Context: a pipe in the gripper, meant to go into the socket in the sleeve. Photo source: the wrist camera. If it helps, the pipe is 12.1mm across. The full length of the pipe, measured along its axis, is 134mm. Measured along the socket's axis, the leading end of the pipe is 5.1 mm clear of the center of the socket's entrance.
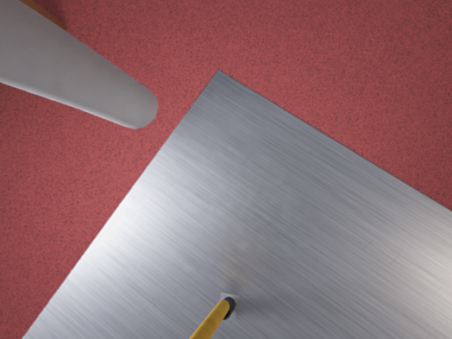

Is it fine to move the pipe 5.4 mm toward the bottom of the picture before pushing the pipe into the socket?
Yes. It's already straight, so go ahead.
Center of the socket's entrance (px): [224, 311]
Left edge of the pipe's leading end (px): [217, 306]
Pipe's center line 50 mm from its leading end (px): [207, 329]
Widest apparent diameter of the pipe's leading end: 14 px
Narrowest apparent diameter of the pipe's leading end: 12 px
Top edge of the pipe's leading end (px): [223, 299]
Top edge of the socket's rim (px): [224, 304]
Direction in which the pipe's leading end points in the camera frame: [0.03, 0.28, 0.96]
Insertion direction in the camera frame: [0.03, 0.28, 0.96]
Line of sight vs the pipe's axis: 21.0°
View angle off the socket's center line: 21.5°
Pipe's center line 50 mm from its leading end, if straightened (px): [207, 329]
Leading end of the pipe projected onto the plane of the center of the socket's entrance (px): [224, 305]
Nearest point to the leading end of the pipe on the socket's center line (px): [222, 313]
